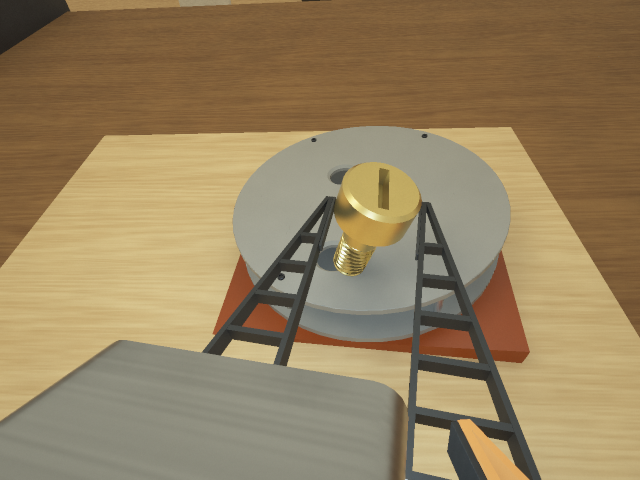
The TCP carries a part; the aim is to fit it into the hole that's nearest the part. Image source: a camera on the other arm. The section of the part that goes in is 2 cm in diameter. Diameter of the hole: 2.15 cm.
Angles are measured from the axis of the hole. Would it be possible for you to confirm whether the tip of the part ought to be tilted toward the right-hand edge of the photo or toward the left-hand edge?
It ought to be tilted toward the right-hand edge.

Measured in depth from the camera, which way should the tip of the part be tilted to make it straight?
Toward the camera

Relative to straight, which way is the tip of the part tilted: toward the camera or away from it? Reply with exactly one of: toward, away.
away

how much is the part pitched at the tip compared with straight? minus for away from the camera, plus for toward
-8°

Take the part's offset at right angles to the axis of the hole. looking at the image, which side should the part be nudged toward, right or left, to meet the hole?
left

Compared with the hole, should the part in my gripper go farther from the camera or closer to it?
It should go farther from the camera.

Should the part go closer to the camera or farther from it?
Farther

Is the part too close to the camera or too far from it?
Too close
